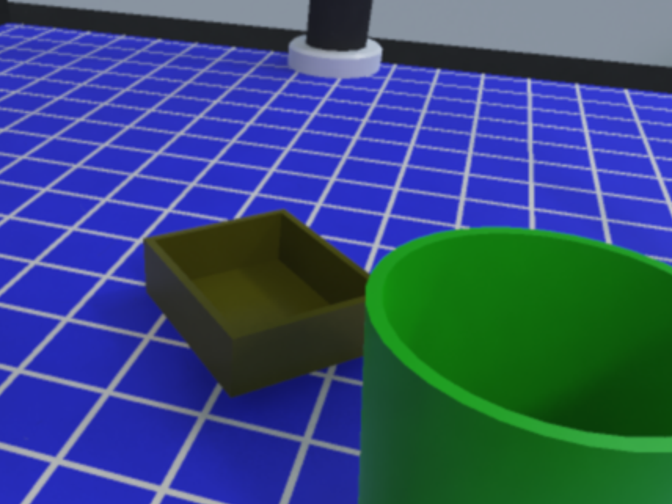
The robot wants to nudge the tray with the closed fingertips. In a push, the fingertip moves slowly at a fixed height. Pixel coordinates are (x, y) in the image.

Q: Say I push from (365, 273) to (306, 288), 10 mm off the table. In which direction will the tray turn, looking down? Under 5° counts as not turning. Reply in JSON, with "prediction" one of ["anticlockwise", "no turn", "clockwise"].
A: {"prediction": "no turn"}
